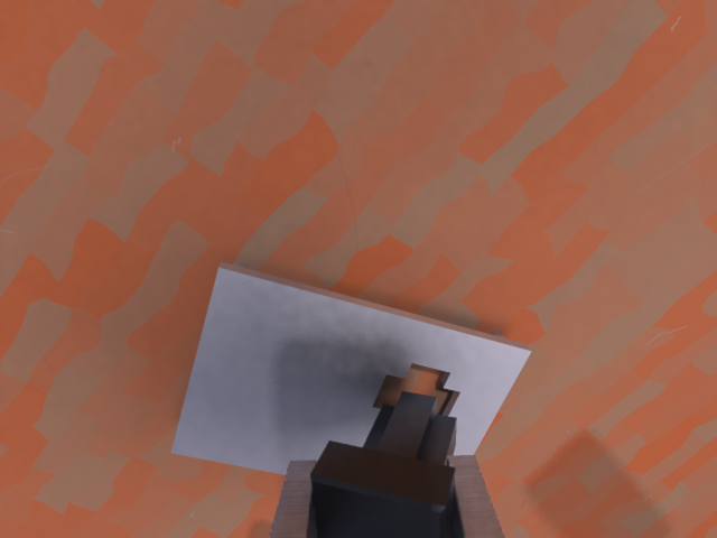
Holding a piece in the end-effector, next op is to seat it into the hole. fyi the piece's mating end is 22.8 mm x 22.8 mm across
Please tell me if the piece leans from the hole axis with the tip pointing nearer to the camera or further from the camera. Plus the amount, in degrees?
7° further
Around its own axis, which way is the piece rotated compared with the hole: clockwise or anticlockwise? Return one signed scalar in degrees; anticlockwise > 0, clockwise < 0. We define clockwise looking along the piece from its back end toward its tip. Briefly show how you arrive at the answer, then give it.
Across its tip, its midline runs from (383, 417) to (456, 431)
Matched to the hole, that would run from (385, 407) to (453, 442)
So it's rolled about 22° anticlockwise
Final answer: +22
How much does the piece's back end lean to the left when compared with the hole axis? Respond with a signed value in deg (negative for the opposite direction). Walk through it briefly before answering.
Tip at (419, 424)
30 mm back along its center line: (392, 498)
If it were straight, that would be at (440, 505)
The difference has a component of 45.2 px to the left
At about 3.9 px/mm, that's 45.2 / 3.9 = 11.6 mm
Its back end leans asin(11.6 / 30) = 23° that way, so its tip points to the right
Final answer: +23
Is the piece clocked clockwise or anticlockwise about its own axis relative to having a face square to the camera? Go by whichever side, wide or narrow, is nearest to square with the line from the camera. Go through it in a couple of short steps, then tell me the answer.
Across its tip, its midline runs from (383, 417) to (456, 431)
Square to the camera, that would run from (384, 410) to (454, 439)
So it's rolled about 15° anticlockwise
Final answer: anticlockwise
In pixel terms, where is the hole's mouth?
(416, 399)
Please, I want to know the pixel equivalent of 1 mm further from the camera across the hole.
2.4
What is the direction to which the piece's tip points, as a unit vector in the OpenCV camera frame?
[0.33, -0.39, 0.86]
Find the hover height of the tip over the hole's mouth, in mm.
11.0
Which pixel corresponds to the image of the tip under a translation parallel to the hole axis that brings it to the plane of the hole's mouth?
(412, 401)
